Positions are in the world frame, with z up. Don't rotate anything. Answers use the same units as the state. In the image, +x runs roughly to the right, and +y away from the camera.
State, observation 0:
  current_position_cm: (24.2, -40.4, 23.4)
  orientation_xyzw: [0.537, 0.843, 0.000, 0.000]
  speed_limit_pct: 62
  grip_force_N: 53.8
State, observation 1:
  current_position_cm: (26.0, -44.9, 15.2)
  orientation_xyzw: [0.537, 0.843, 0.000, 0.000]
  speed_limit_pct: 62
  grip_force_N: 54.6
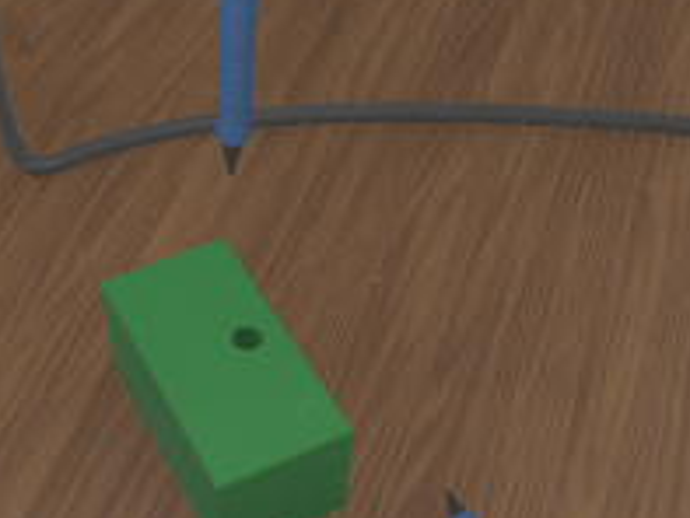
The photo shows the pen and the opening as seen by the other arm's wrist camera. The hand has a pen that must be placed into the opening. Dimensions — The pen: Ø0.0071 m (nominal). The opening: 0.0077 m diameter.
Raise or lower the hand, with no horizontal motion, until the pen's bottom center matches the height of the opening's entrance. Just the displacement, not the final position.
(0.0, 0.0, -5.6)

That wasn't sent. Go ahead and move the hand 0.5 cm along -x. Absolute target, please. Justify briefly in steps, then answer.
Now at (26.0, -44.9, 15.2)
Move by (-0.5, 0.0, 0.0)
x: 26.0 - 0.5 = 25.5
y: -44.9 + 0.0 = -44.9
z: 15.2 + 0.0 = 15.2
So: (25.5, -44.9, 15.2)
